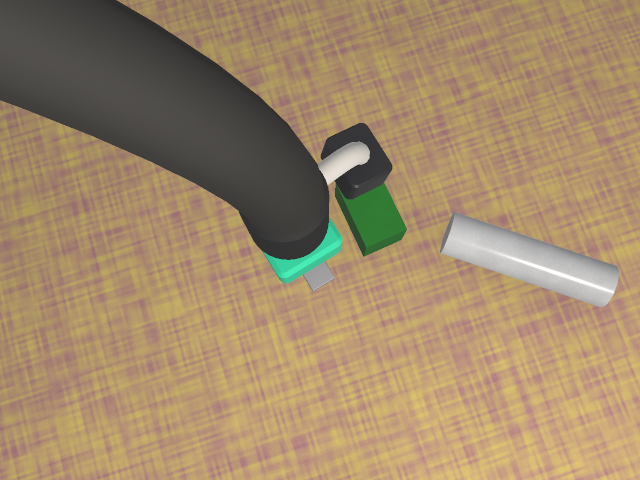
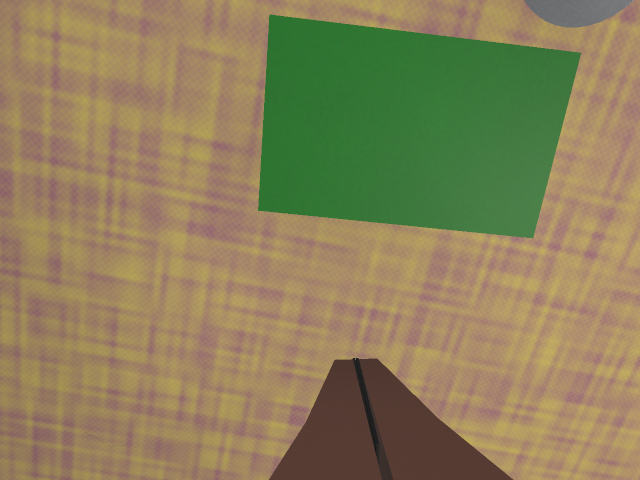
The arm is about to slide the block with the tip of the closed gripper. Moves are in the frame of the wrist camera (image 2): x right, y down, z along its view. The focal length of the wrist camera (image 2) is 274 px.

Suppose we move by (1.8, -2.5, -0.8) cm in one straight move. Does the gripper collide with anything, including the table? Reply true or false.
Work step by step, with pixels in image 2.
Path of the gripper's tip: (355, 366) to (425, 288)
Height above the table: 1.8 cm to 2.1 cm
Nothing is in the way.
Answer: false

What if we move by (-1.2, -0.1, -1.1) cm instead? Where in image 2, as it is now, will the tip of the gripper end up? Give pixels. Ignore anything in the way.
(313, 380)

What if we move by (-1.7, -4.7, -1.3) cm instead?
(293, 204)

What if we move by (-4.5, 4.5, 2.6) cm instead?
(233, 450)
